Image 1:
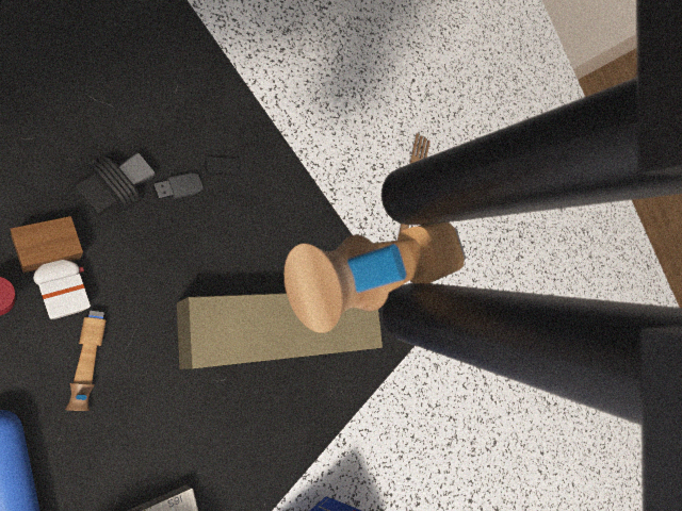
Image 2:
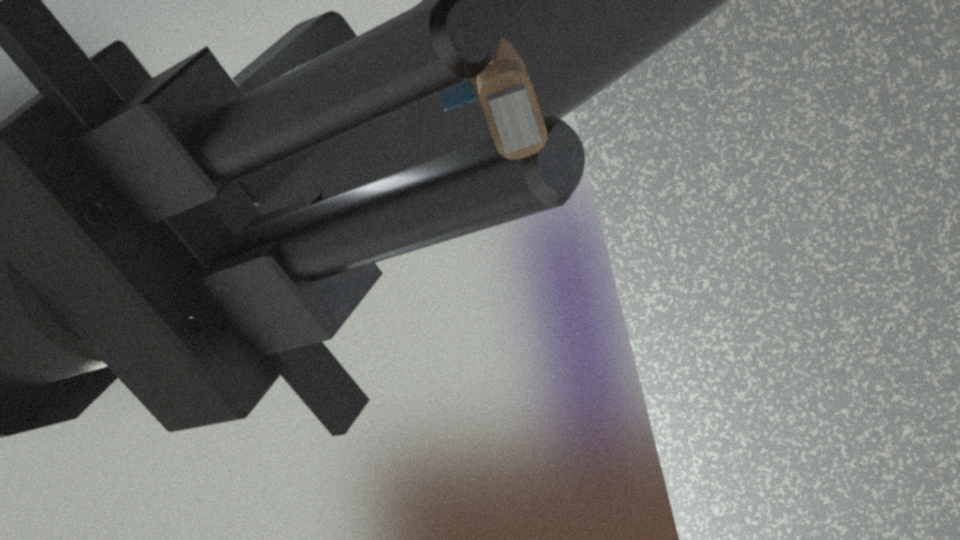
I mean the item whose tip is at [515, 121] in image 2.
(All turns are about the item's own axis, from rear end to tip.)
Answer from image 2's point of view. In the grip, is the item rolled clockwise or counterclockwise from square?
clockwise

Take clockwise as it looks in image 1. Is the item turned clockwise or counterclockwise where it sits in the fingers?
counterclockwise

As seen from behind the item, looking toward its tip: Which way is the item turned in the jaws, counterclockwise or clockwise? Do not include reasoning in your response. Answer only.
counterclockwise

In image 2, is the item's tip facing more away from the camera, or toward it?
toward

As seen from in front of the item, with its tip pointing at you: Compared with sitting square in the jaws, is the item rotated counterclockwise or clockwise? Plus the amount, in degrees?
15° clockwise
